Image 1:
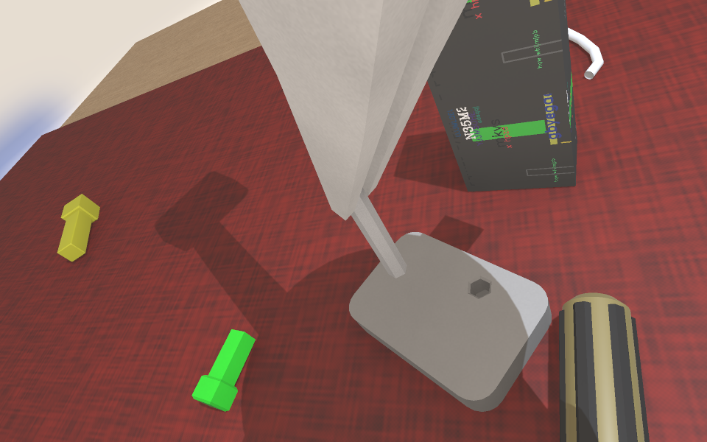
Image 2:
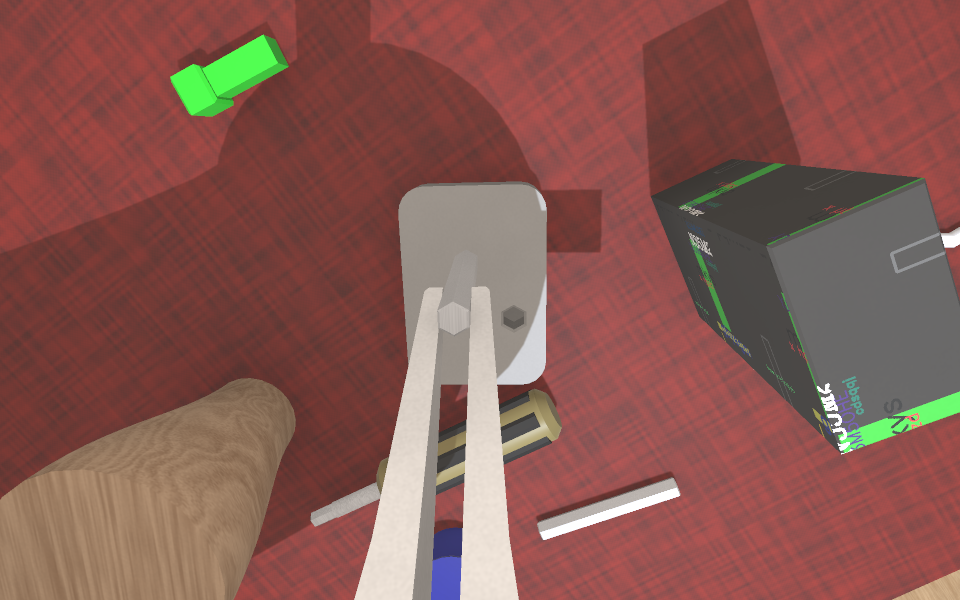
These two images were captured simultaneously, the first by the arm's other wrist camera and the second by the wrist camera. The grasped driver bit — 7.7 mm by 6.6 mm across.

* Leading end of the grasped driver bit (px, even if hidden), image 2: [466, 261]
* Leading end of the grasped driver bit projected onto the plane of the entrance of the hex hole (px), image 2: [470, 252]
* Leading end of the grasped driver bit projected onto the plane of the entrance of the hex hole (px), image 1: [411, 289]
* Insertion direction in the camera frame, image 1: [0.42, 0.60, 0.68]
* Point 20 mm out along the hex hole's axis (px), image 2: [513, 339]
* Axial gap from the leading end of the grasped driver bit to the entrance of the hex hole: 15 mm
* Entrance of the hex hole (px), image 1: [479, 287]
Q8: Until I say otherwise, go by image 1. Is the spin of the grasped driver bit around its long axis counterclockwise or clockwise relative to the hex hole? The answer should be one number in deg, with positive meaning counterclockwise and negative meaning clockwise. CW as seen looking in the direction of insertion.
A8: 0
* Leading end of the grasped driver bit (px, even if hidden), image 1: [398, 270]
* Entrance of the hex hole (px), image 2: [513, 318]
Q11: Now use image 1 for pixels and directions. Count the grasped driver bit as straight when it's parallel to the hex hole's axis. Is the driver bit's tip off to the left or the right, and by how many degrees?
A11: The left, 2°
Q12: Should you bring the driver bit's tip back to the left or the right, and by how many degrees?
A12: The right, 2°
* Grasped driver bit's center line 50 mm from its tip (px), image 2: [455, 311]
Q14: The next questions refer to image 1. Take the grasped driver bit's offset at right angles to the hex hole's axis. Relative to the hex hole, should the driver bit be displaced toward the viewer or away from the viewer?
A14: Toward the viewer
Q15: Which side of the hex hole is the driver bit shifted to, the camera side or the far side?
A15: The far side, 13 mm.
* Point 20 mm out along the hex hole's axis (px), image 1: [466, 258]
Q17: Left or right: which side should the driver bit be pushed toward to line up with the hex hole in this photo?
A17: right
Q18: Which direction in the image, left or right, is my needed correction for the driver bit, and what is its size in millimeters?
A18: Right, 23 mm
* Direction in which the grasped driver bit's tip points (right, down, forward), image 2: [0.03, -0.28, 0.96]
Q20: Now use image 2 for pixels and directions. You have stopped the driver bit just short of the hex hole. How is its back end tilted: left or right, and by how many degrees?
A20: Right, 2°
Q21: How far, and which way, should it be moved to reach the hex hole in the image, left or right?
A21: 15 mm right
